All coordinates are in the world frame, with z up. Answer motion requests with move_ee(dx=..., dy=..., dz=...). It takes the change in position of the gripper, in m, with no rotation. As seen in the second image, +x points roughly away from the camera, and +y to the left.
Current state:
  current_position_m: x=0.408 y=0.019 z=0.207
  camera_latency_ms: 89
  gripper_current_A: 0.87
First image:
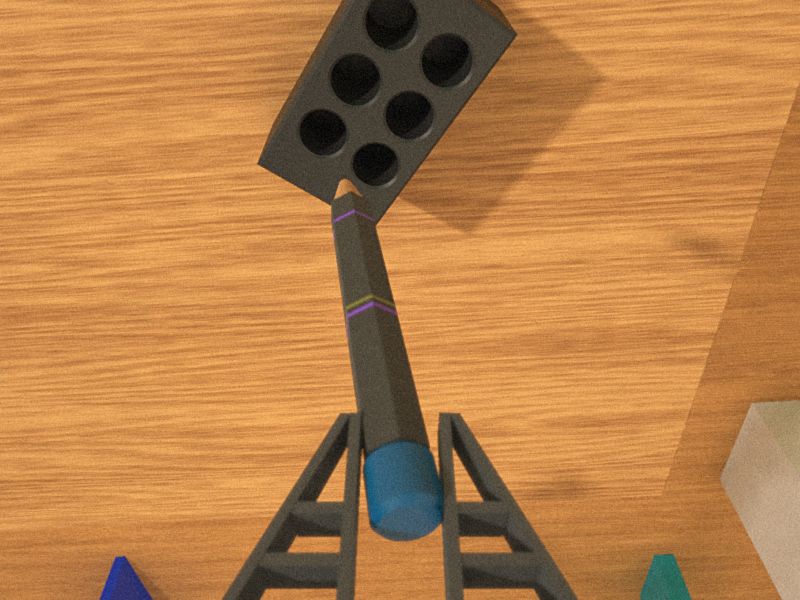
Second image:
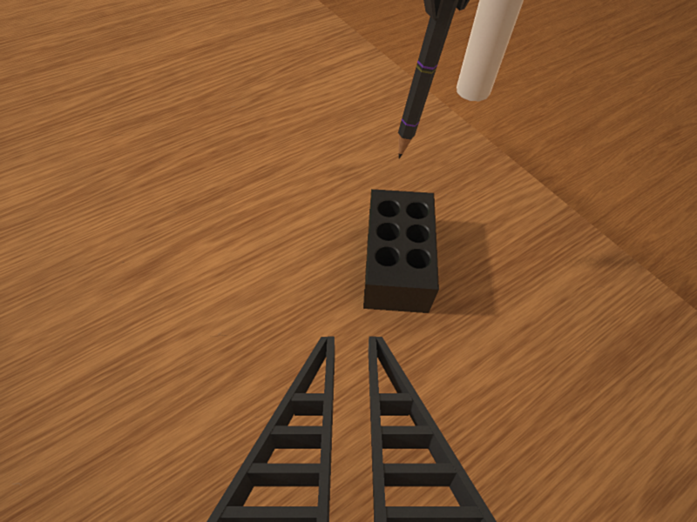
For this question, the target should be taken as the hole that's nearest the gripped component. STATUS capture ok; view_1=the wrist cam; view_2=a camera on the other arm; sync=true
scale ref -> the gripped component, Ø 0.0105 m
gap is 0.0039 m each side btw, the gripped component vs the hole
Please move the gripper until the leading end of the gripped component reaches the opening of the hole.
move_ee(dx=0.000, dy=0.000, dz=-0.078)

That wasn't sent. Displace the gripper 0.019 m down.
move_ee(dx=0.000, dy=0.000, dz=-0.019)
